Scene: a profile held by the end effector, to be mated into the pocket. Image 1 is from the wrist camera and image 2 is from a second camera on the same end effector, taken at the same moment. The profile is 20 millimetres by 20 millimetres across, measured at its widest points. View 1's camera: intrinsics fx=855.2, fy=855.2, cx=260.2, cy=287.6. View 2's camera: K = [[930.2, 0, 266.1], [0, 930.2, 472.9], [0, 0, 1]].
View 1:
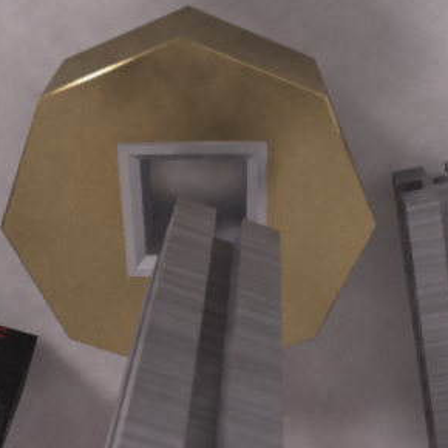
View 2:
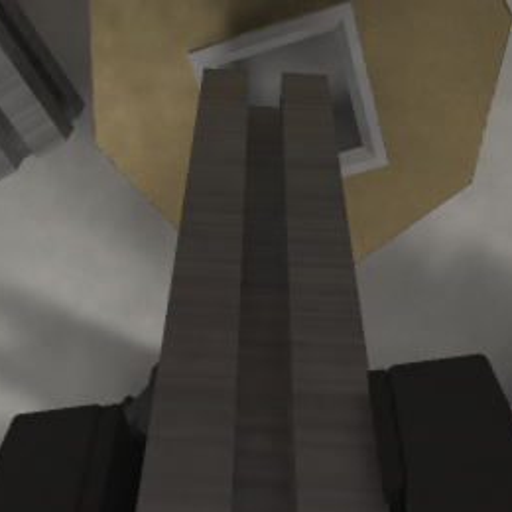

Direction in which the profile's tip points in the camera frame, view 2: [0.00, -0.66, 0.75]
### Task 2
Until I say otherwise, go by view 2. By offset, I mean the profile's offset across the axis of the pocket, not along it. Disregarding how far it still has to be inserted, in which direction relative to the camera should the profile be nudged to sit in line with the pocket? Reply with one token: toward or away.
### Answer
away
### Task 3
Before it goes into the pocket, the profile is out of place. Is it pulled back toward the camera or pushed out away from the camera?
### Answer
Pulled back
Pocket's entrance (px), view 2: (291, 111)
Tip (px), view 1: (212, 258)
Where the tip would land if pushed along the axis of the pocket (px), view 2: (265, 101)
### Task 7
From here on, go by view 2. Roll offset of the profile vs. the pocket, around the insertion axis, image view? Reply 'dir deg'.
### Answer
cw 20
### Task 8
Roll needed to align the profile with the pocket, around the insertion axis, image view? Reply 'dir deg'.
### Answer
ccw 20
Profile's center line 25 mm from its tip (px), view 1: (203, 326)
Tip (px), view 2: (262, 132)
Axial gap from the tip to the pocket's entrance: 1.43 cm
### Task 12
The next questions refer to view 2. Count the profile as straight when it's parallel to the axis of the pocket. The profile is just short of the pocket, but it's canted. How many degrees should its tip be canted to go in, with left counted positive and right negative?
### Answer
-2°
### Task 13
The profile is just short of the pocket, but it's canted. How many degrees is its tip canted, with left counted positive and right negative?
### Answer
+2°
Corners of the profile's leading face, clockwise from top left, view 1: (179, 195), (280, 231), (243, 315), (147, 284)
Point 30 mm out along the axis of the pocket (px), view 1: (187, 285)
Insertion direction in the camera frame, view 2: [0.04, -0.66, 0.75]
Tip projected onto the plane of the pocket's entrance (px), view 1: (214, 226)
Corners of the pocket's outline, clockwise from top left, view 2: (215, 70), (333, 32), (363, 150), (253, 181)
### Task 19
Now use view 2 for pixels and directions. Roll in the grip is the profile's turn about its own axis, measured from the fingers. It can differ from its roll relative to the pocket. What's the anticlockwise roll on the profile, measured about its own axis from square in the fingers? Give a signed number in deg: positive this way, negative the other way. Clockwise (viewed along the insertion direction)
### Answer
-12
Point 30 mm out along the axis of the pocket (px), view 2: (287, 183)
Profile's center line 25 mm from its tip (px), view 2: (261, 198)
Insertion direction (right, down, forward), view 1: [-0.03, -0.49, 0.87]
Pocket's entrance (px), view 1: (194, 213)
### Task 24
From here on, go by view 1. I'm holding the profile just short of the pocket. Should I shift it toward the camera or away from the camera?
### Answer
I should shift it toward the camera.
